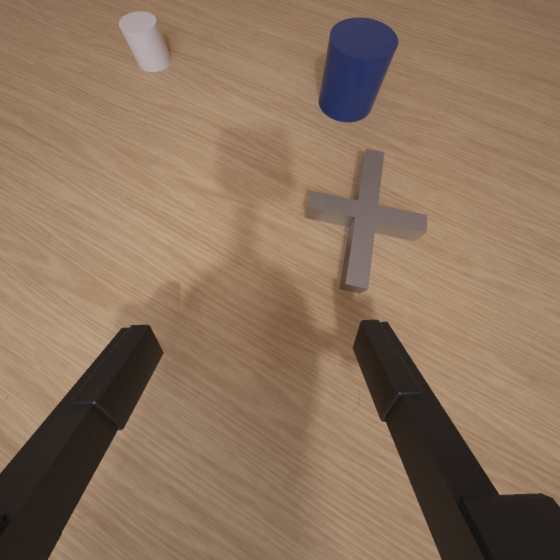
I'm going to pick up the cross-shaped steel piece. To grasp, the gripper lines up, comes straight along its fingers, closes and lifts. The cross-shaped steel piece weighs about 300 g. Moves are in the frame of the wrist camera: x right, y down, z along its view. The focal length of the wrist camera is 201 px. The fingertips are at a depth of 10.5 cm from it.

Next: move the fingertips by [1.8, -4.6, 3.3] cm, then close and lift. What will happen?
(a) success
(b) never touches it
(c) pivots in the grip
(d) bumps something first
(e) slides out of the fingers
d

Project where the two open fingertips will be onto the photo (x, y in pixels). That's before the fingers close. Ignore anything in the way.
[213, 257] and [364, 255]
